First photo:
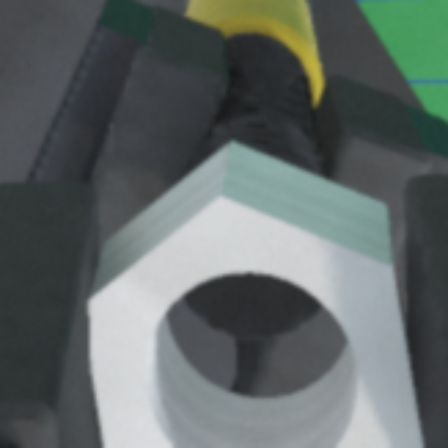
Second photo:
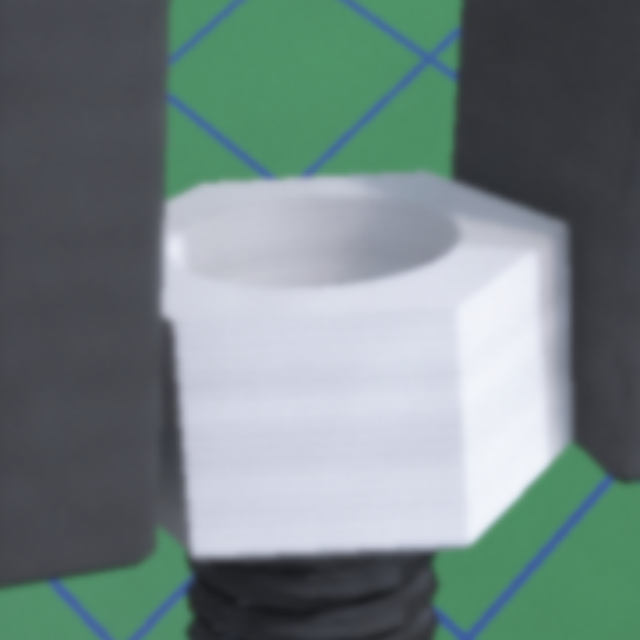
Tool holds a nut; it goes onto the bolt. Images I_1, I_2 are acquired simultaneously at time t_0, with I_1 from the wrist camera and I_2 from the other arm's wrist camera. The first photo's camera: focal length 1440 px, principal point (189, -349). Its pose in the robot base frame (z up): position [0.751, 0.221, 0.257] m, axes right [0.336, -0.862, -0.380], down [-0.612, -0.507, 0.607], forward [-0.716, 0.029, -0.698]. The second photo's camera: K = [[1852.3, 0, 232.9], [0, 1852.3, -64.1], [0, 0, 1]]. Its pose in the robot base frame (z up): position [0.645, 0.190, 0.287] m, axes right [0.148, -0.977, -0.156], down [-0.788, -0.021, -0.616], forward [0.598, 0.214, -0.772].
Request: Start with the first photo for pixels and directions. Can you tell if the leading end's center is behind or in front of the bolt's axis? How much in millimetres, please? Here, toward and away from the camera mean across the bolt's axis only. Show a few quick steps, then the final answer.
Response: The first photo: leading end at (259, 302), bolt at (256, 259)
The second photo: leading end at (328, 455), bolt at (311, 495)
Let g be the gap along the axis, d the offset away from the first photo's camera, and s the offset to the right in the first photo
s ≈ 0.1 mm
In the first photo it looks 2.2 mm out along the axis: 0.38 g + 0.92 d = 2.2
In the second photo it looks 1.4 mm out along the axis: 0.91 g - 0.37 d + 0.16 s = 1.4
Solving: g = 2.1 mm, d = 1.5 mm
Answer: behind, 1.5 mm
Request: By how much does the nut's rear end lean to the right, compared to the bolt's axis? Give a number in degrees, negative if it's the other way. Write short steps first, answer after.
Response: Leading end at (259, 302)
10 mm back along its center line: (249, 393)
If it were straight, that would be at (262, 393)
The difference has a component of 13.5 px to the left
At about 20.17 px/mm, that's 13.5 / 20.17 = 0.7 mm
Its rear end leans asin(0.7 / 10) = 4° that way, so its leading end points to the right
Answer: -4
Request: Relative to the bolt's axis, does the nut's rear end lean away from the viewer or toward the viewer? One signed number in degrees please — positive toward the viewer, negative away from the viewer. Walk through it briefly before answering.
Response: Leading end at (259, 302)
10 mm back along its center line: (249, 393)
If it were straight, that would be at (262, 393)
The difference has a component of 0.6 px away from the viewer
At about 20.34 px/mm, that's 0.6 / 20.34 = 0.0 mm
Its rear end leans asin(0.0 / 10) = 0° that way
Answer: 0
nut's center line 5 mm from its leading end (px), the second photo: (320, 328)
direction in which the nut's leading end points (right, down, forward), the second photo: [0.07, 0.99, 0.15]
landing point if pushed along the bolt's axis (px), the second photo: (328, 511)
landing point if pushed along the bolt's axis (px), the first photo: (258, 285)
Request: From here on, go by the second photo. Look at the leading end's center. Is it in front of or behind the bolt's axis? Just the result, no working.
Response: in front
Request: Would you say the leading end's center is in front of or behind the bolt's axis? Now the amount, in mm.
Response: in front, 1.4 mm
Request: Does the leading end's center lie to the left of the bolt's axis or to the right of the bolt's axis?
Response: right
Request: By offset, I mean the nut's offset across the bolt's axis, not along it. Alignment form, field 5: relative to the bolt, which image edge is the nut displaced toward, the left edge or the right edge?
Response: Right edge
